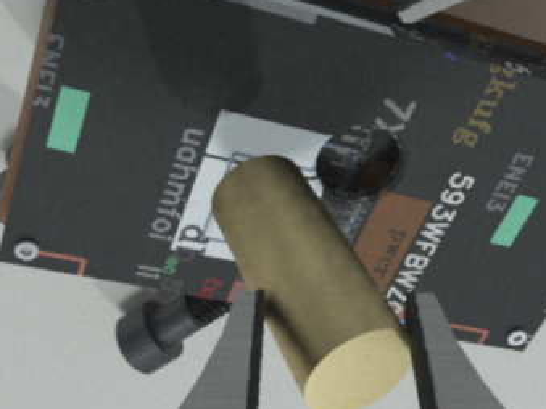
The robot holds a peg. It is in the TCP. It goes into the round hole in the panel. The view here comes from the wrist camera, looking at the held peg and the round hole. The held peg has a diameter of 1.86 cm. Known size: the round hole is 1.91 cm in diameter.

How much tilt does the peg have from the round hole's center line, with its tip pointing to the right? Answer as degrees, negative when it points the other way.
-13
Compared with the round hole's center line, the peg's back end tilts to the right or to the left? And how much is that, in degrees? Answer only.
Right, 13°
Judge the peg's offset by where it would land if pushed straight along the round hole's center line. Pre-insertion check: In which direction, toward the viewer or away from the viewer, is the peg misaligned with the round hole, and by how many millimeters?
Toward the viewer, 13 mm
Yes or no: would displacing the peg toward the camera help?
No
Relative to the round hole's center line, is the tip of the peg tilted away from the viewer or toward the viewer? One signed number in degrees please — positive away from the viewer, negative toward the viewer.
-8
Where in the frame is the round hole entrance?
(359,166)
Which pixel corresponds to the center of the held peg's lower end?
(257,194)
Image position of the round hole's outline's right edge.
(402,154)
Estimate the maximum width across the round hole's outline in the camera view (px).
90 px
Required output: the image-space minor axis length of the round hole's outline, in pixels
71 px
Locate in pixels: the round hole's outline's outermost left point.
(316,177)
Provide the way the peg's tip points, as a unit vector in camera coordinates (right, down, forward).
[-0.39, -0.58, 0.72]
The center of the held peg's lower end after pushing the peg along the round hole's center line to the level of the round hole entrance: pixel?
(249,144)
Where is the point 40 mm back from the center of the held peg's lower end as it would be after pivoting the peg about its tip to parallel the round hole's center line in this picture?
(285,354)
